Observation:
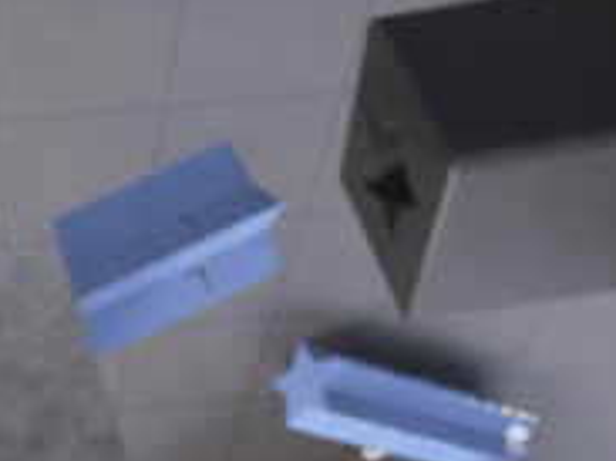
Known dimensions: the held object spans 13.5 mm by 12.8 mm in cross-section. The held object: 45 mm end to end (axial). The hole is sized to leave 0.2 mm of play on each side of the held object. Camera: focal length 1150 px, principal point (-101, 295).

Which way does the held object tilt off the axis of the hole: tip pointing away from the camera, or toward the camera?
Away
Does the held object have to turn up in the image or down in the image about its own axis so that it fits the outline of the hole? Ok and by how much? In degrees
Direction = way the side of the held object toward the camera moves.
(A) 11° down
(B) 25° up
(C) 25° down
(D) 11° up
C
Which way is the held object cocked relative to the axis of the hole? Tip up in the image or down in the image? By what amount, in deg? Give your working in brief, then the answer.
Tip at (244, 205)
10 mm back along its center line: (154, 247)
If it were straight, that would be at (140, 221)
The difference has a component of 27.4 px down in the image
At about 10.42 px/mm, that's 27.4 / 10.42 = 2.6 mm
Its rear end leans asin(2.6 / 10) = 15° that way, so its tip points up in the image
Answer: Up, 15°
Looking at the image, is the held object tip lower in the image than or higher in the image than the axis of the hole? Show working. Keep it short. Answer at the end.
Tip at (244, 205), hole at (387, 172)
Gap along the axis ≈ 13.8 mm
Pushed straight in, it lands at (389, 182)
Its miss has a component of 10.4 px down in the image
Scale that way ≈ 10.47 px/mm
Offset = 10.4 / 10.47 = 1.0 mm
Answer: Lower
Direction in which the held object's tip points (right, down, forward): [0.90, -0.41, 0.16]
